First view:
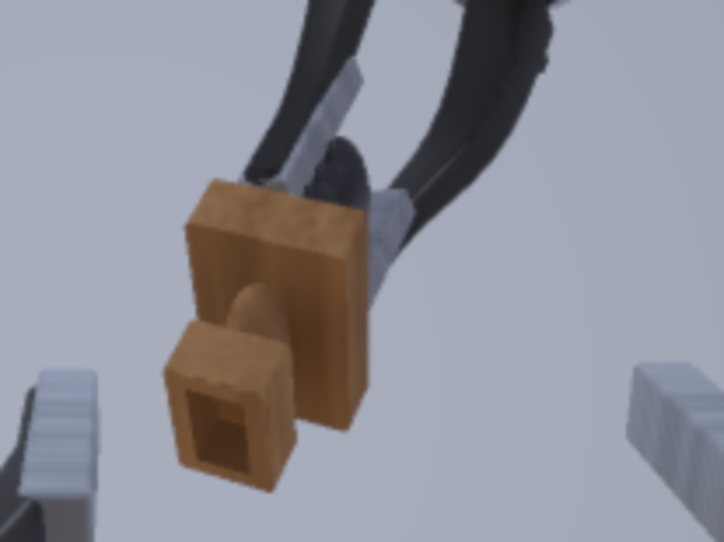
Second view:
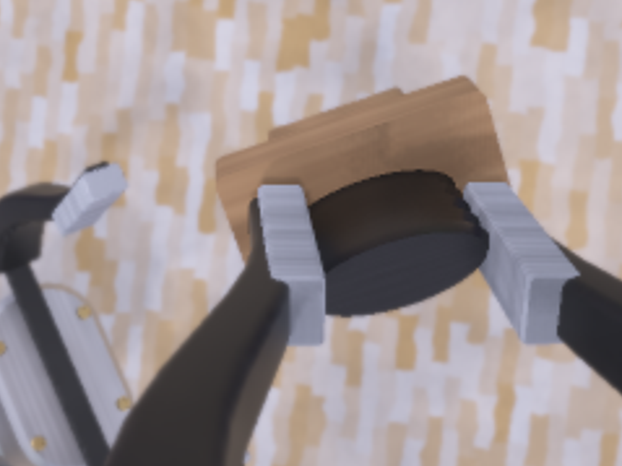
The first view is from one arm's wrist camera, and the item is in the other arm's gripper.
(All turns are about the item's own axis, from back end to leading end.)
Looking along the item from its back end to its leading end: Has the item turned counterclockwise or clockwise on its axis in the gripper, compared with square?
counterclockwise
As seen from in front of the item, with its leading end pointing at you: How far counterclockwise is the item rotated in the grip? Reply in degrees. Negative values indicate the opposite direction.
-18.9
